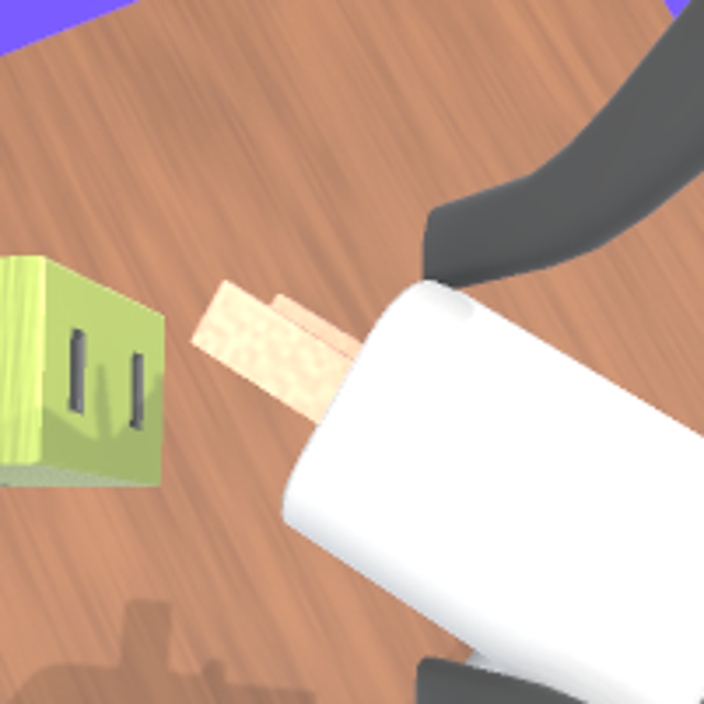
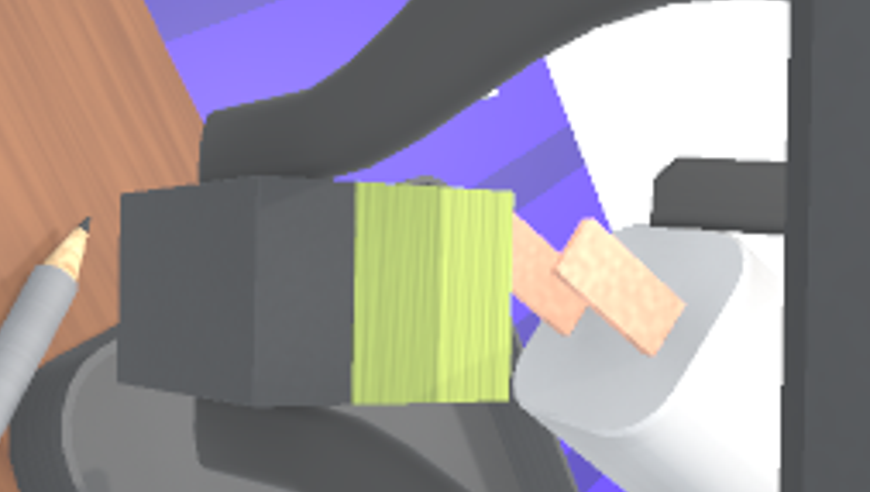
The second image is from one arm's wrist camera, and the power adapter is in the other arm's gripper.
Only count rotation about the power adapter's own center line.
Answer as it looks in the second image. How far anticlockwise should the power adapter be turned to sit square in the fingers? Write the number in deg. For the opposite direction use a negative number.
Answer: 2.8
